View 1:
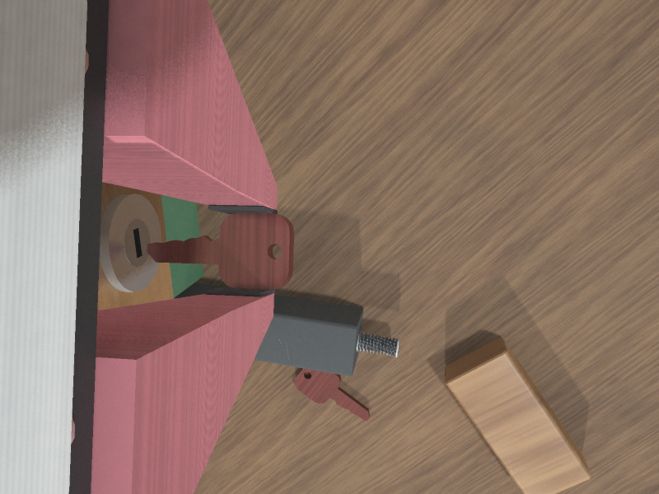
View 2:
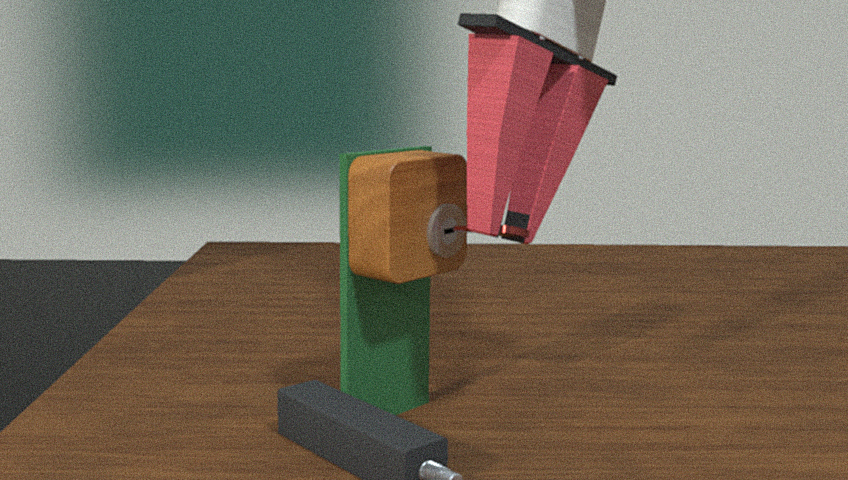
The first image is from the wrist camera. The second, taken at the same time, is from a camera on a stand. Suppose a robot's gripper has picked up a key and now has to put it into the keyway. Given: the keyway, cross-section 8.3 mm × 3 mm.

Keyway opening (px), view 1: [137, 243]
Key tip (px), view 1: [149, 248]
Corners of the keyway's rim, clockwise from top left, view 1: [132, 229], [138, 227], [142, 255], [136, 258]
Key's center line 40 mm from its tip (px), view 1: [282, 251]
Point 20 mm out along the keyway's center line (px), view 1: [203, 243]
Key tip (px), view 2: [454, 228]
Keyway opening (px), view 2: [449, 230]
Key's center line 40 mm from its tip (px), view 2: [517, 231]
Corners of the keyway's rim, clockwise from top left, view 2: [444, 229], [454, 227], [454, 232], [443, 234]
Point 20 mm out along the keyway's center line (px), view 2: [479, 235]
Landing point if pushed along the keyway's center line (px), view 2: [447, 227]
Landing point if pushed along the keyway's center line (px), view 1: [134, 248]
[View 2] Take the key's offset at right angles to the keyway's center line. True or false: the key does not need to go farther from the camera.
False
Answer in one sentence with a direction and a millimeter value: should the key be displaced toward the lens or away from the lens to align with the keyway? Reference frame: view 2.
It should be displaced 1.4 mm away from the lens.
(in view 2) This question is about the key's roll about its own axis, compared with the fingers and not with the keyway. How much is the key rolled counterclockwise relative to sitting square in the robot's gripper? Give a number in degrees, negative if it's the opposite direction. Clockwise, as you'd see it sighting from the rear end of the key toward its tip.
0
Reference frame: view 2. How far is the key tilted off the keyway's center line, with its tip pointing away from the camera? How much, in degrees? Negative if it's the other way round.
+1
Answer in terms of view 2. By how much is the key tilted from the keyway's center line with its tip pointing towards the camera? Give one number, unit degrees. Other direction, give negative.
-1
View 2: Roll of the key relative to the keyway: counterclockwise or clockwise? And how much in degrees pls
Clockwise, 16°
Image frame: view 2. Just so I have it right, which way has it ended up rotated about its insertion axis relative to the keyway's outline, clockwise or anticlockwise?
Clockwise
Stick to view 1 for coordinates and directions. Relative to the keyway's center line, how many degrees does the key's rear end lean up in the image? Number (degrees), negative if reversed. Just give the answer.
-1
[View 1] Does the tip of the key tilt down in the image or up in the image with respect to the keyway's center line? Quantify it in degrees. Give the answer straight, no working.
Up, 1°
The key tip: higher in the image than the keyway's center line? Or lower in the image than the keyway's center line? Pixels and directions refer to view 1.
Lower
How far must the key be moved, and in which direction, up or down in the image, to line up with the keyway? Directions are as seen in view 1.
1.5 mm up
